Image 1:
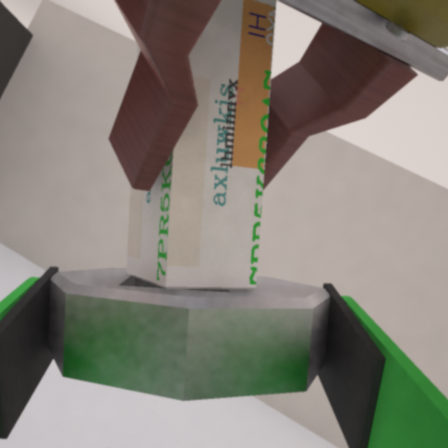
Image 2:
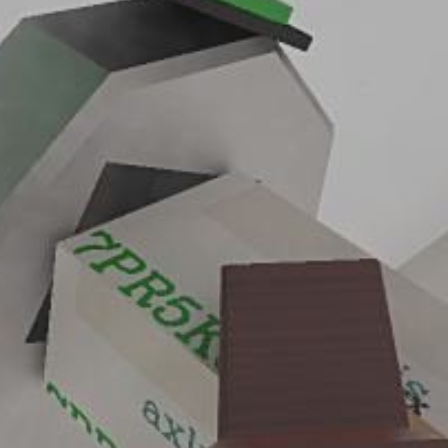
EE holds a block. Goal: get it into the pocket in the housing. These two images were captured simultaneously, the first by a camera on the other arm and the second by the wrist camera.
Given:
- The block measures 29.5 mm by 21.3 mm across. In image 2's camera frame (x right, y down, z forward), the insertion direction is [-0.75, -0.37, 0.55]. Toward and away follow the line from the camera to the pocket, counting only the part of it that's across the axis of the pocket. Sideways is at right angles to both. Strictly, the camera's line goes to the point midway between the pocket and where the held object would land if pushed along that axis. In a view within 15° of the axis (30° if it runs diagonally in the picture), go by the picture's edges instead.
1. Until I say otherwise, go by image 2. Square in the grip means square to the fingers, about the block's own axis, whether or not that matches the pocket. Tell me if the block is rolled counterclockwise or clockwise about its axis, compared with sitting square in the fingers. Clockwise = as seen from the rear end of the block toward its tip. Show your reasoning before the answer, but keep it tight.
Across its tip, its midline runs from (50, 314) to (222, 233)
Square in the fingers, that would run from (51, 336) to (223, 213)
So it's rolled about 15° clockwise
So: Clockwise
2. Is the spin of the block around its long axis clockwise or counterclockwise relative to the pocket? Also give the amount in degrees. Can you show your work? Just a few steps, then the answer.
Across its tip, its midline runs from (50, 314) to (222, 233)
Matched to the pocket, that would run from (62, 271) to (210, 269)
So it's rolled about 23° counterclockwise
So: Counterclockwise, 23 deg
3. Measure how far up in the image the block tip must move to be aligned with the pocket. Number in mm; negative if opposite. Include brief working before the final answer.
Tip at (143, 270), pocket at (154, 253)
Gap along the axis ≈ 0.2 mm
Pushed straight in, it lands at (142, 269)
Its miss has a component of 19.7 px down in the image
Scale that way ≈ 8.0 px/mm
Offset = 19.7 / 8.0 = 2.5 mm
So: 2.5
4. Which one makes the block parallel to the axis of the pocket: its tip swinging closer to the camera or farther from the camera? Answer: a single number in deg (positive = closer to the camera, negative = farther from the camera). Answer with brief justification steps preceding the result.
Tip at (143, 270)
10 mm back along its center line: (195, 311)
If it were straight, that would be at (195, 311)
The difference has a component of 0.0 px closer to the camera
At about 4.15 px/mm, that's 0.0 / 4.15 = 0.0 mm
Its rear end leans asin(0.0 / 10) = 0° that way
So: 0
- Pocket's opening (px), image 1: (176, 281)
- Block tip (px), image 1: (185, 281)
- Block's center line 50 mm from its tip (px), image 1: (198, 66)
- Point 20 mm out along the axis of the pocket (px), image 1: (181, 197)
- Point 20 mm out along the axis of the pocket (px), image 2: (263, 337)
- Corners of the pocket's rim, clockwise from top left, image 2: (106, 161), (261, 180), (193, 327), (24, 343)
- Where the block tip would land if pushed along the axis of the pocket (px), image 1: (185, 282)
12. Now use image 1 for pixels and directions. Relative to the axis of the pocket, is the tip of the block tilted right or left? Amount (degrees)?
0 deg
